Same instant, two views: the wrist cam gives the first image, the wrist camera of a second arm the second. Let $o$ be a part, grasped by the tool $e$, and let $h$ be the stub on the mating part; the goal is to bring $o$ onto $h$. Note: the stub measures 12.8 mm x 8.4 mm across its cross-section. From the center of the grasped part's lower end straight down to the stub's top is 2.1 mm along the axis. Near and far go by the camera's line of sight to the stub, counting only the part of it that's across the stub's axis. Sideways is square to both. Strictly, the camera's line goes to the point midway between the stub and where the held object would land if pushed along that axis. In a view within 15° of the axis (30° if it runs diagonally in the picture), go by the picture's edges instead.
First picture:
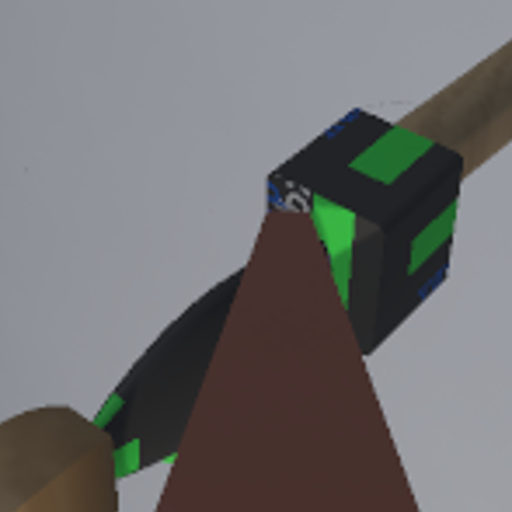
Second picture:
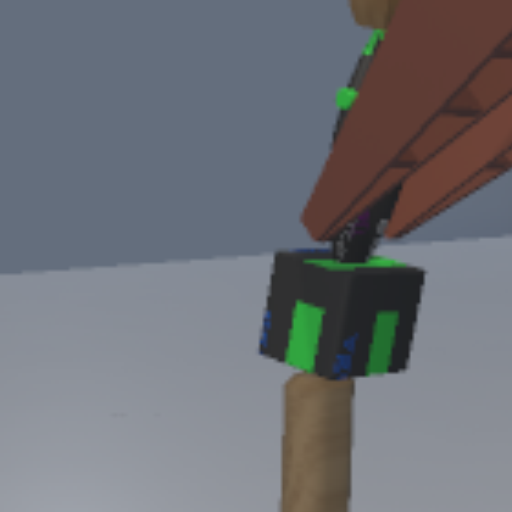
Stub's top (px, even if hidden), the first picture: [395, 177]
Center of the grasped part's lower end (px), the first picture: [401, 195]
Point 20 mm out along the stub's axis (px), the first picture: [280, 260]
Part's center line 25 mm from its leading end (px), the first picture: [273, 307]
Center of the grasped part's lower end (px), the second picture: [333, 362]
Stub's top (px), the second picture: [319, 372]
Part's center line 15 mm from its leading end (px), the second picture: [349, 270]
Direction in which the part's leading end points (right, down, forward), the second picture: [-0.17, 0.96, 0.21]
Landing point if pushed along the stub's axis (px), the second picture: [332, 375]
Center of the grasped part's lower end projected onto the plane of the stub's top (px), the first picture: [412, 186]

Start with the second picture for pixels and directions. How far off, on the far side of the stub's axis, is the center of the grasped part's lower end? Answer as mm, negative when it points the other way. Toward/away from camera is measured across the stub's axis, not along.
-1.7

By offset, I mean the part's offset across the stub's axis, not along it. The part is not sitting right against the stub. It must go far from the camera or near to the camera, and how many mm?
Far from the camera, by 1.7 mm.

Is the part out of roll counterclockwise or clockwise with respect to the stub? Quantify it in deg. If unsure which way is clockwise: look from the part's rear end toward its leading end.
0 degrees

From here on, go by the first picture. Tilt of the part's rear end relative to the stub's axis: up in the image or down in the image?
Down

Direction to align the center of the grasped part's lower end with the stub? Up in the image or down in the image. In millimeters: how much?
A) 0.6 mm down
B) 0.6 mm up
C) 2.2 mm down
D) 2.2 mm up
D

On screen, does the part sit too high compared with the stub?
No
